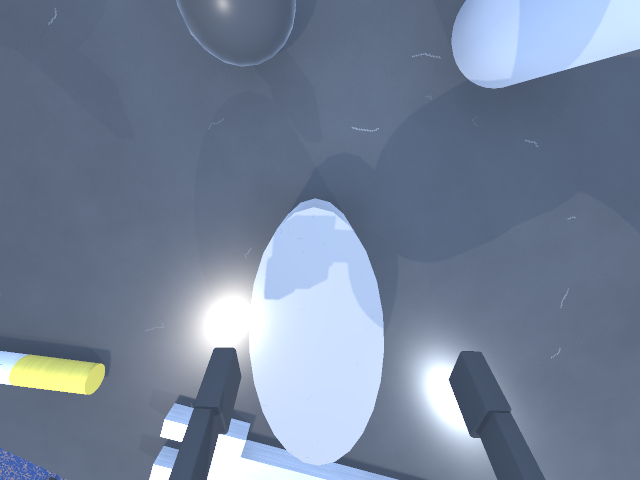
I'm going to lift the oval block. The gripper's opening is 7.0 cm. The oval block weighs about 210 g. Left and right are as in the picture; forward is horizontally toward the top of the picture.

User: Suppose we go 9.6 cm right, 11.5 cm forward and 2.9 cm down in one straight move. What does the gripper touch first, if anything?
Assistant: The cup
